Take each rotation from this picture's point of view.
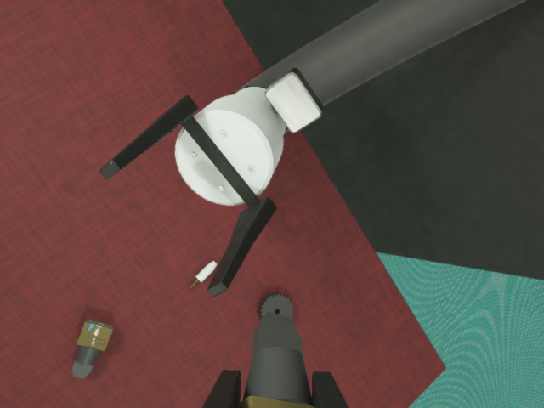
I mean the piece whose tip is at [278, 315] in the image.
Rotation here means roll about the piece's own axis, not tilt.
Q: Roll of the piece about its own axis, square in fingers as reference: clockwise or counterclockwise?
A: Clockwise

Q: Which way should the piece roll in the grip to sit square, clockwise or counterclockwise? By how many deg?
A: 26 deg counterclockwise
